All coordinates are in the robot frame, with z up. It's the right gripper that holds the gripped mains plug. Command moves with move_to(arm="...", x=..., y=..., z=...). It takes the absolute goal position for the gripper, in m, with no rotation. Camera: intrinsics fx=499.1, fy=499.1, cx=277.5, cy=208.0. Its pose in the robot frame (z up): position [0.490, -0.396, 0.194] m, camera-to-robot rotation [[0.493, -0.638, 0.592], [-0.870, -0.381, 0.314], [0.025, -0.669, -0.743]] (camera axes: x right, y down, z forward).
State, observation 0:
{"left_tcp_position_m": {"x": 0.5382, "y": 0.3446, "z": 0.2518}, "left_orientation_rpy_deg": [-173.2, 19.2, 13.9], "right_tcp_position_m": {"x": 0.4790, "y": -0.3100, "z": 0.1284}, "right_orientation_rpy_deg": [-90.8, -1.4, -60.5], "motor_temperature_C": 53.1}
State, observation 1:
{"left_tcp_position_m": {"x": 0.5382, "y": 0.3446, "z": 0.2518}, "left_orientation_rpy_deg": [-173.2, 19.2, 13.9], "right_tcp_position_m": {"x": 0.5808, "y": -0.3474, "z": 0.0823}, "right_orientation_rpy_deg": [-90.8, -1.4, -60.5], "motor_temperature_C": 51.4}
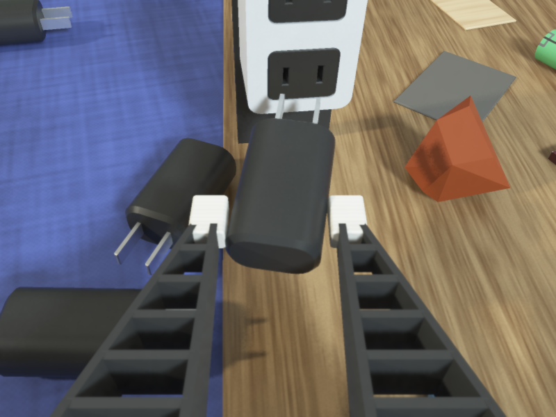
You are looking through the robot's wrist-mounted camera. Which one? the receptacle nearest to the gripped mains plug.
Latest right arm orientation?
[-90.8, -1.4, -60.5]

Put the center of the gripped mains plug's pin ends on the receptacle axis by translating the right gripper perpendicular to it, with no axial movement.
move_to(arm="right", x=0.5825, y=-0.3495, z=0.0859)
